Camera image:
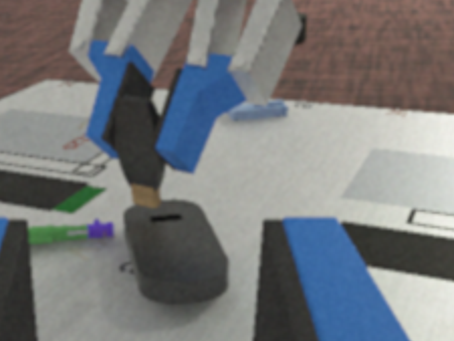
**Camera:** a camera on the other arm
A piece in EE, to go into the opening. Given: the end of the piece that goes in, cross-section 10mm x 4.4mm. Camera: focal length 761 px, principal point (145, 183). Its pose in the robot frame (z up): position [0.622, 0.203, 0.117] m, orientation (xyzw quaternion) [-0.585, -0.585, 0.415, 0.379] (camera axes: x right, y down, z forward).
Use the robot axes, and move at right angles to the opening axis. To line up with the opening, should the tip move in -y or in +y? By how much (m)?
+y, 0.007 m

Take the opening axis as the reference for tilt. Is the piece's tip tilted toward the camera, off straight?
No.

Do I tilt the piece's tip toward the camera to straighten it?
Yes.

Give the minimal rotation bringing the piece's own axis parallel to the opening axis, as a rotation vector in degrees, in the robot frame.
[-3, -9, 0]

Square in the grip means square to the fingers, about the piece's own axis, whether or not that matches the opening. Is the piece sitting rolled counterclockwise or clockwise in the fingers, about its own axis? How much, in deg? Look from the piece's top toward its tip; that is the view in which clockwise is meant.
Can't tell exactly from this view: somewhere between 28° clockwise and 6° counterclockwise. A closer look or another angle would help.

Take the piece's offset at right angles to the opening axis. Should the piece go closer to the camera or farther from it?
Closer

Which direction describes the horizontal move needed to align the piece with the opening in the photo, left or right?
Right

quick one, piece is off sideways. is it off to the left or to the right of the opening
to the left

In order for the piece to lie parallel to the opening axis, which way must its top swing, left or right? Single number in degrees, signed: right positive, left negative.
3

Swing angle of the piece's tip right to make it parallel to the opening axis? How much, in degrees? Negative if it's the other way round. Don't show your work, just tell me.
-3

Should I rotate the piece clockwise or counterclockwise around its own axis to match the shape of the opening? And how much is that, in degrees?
Can't tell exactly from this view: probably between 8° counterclockwise and 41° counterclockwise. I'd look again from closer, or from another side.

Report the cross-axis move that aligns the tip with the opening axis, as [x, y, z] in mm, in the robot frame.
[4.7, 6.7, 0.0]
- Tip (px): (146, 202)
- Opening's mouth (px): (166, 218)
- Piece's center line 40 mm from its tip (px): (135, 99)
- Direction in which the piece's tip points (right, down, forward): [0.09, 0.86, 0.50]
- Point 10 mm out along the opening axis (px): (165, 191)
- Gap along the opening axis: 0.004 m
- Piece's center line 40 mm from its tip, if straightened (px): (142, 92)
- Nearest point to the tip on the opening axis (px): (165, 207)
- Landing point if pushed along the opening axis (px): (147, 213)
